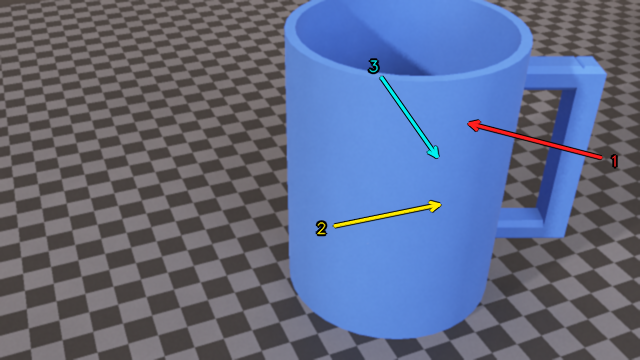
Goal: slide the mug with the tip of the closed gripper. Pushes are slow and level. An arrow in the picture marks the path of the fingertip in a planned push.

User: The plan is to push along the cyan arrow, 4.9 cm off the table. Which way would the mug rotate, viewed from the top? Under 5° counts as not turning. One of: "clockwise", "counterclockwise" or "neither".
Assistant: clockwise

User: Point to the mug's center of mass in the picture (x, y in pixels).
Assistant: (410, 175)
